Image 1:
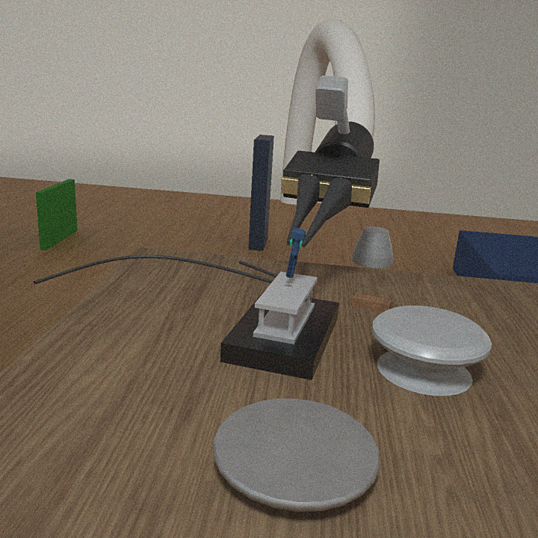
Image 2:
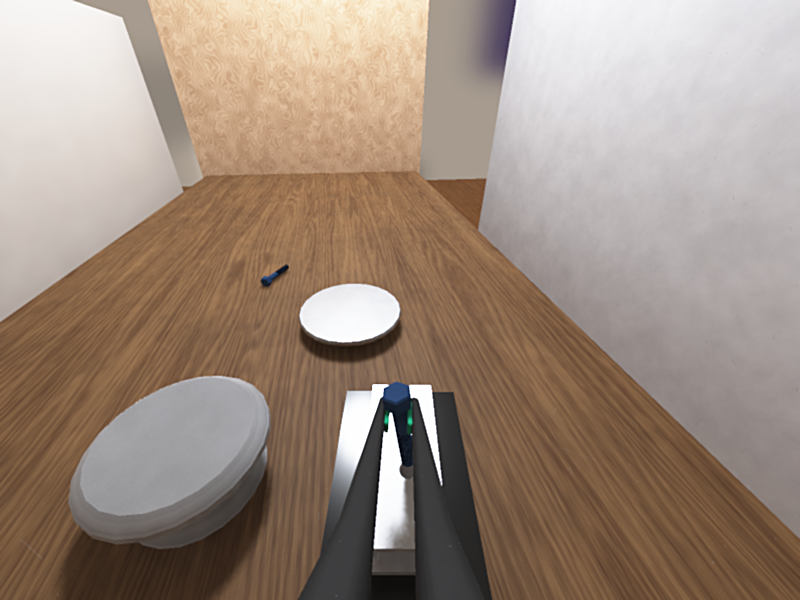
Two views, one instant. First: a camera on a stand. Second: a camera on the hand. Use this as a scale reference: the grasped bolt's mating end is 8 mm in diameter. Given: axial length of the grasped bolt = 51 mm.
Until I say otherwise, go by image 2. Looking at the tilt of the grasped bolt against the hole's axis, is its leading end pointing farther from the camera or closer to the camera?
Closer
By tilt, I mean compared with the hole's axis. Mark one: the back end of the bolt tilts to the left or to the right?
left
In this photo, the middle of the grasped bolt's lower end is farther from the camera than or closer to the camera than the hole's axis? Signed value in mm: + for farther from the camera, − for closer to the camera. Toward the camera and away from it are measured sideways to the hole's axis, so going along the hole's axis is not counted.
0.0
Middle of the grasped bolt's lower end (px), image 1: (289, 276)
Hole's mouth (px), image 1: (288, 285)
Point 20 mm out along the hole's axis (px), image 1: (290, 266)
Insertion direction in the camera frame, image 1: [-0.06, 0.94, 0.33]
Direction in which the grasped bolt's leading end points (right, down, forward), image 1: [-0.18, 0.89, 0.43]
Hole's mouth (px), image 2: (407, 469)
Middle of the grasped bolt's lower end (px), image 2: (408, 460)
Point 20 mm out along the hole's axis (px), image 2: (409, 449)
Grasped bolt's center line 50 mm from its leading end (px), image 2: (396, 393)
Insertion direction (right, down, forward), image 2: [-0.02, 0.83, 0.56]
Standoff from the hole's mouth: 9.5 mm
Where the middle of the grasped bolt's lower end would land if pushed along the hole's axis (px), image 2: (407, 469)
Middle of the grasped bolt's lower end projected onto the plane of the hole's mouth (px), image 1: (288, 285)
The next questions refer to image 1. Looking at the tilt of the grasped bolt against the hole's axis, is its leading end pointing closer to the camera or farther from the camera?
Farther
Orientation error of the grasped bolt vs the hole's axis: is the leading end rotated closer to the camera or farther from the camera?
Farther
